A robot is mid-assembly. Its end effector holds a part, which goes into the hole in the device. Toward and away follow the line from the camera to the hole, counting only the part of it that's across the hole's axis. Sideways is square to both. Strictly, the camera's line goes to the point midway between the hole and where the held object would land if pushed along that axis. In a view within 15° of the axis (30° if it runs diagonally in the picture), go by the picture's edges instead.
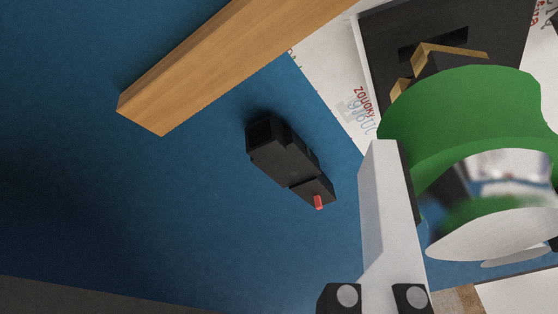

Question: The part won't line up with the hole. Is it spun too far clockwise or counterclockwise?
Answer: It's spun 32° too far clockwise.
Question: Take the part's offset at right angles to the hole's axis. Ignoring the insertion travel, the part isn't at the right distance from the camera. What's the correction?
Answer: Move it farther from the camera.
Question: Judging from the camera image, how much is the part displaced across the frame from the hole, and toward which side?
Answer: 1 mm toward the left
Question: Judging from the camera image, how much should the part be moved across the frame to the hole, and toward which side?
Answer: 1 mm toward the right
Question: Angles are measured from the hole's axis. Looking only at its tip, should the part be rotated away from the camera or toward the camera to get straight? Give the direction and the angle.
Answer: Toward the camera, 2°
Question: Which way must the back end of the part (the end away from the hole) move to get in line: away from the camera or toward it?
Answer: Away from the camera
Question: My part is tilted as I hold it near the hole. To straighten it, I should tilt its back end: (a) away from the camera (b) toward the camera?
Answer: a
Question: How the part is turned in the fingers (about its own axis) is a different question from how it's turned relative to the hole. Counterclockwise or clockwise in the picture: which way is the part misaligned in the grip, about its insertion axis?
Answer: clockwise
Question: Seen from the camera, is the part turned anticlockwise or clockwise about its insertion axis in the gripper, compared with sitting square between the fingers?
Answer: Clockwise
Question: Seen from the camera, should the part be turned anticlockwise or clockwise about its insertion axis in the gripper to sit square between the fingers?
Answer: Anticlockwise
